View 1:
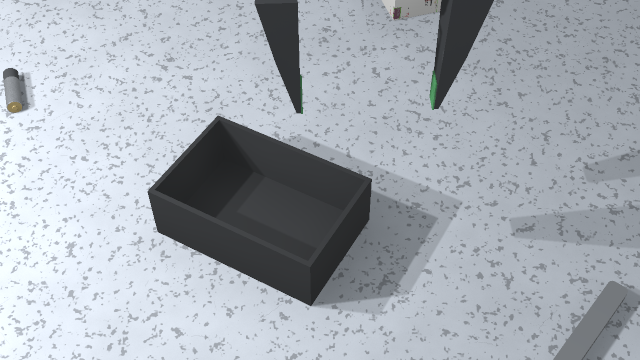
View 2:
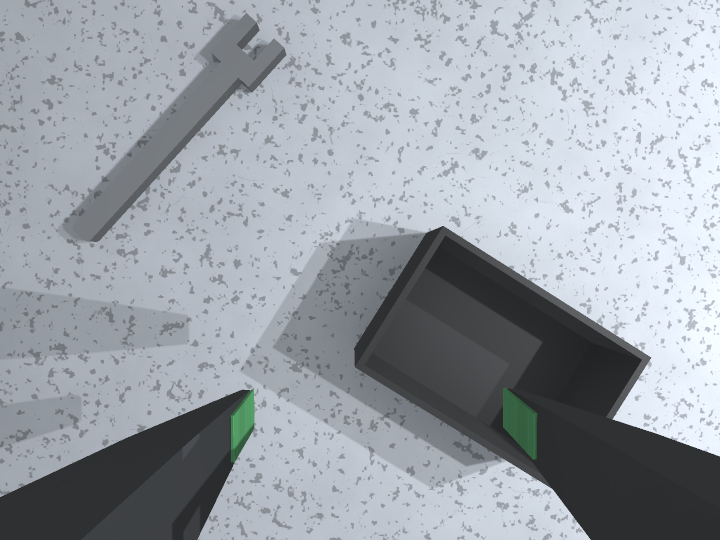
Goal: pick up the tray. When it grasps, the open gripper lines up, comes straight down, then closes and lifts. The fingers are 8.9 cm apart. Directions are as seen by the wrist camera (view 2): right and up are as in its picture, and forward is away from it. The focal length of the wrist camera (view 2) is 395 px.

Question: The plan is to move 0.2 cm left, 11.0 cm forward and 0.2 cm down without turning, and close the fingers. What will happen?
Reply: It's held firmly, and lifts cleanly.

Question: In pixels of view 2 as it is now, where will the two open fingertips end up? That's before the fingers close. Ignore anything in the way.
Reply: (297, 351) and (436, 351)

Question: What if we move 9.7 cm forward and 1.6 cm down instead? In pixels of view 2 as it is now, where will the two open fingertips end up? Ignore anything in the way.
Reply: (297, 379) and (444, 378)

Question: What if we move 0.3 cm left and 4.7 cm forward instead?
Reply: (275, 374) and (461, 373)

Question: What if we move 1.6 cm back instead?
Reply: (241, 426) and (520, 424)

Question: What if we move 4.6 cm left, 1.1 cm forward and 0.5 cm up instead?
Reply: (141, 385) and (373, 384)
